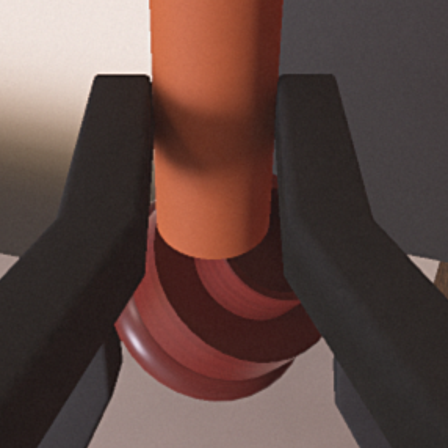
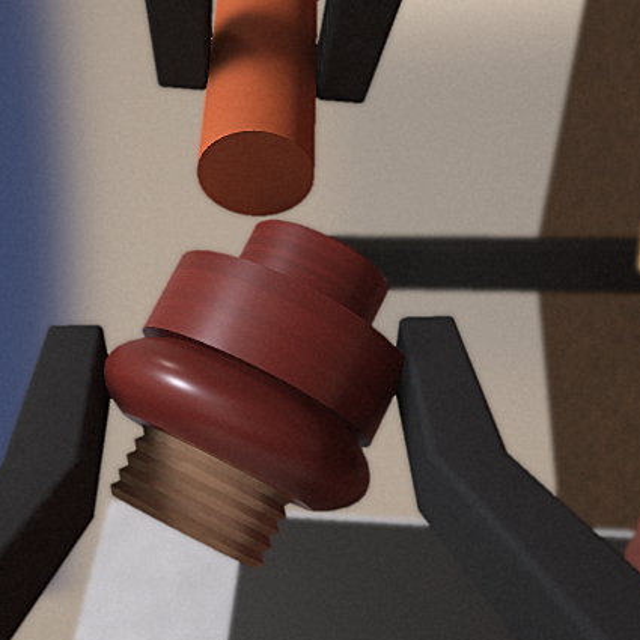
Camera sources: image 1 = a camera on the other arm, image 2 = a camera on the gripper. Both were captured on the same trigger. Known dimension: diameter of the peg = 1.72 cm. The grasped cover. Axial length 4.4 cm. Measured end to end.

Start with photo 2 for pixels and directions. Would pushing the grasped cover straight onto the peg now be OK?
No. Swing the grasped cover's back end 24° right and 21° closer to the camera, pivoting on its leading end. Move the grasped cover 10.1 mm left and 6.7 mm closer to the camera. Then slide it straight on.
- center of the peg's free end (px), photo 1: [213, 218]
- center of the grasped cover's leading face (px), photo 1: [276, 238]
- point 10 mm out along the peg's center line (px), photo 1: [212, 265]
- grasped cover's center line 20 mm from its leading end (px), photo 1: [227, 277]
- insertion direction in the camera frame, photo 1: [0.01, -0.81, -0.59]
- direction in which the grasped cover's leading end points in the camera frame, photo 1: [0.39, -0.47, -0.79]
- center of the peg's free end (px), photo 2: [255, 176]
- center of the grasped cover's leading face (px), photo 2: [321, 259]
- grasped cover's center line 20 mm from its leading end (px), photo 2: [259, 379]
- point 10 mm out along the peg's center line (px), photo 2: [252, 228]
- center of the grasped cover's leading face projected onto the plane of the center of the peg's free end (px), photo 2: [322, 210]
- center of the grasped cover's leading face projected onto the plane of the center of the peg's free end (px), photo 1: [279, 193]

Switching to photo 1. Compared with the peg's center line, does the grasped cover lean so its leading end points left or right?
right

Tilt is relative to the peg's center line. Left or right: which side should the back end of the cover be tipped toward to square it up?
Right

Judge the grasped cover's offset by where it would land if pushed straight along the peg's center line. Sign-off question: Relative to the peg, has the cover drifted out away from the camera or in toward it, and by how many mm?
Out away from the camera, 6.5 mm

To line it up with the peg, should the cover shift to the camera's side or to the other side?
the camera's side

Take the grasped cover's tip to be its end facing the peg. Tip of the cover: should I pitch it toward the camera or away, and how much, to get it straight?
Away, 22°
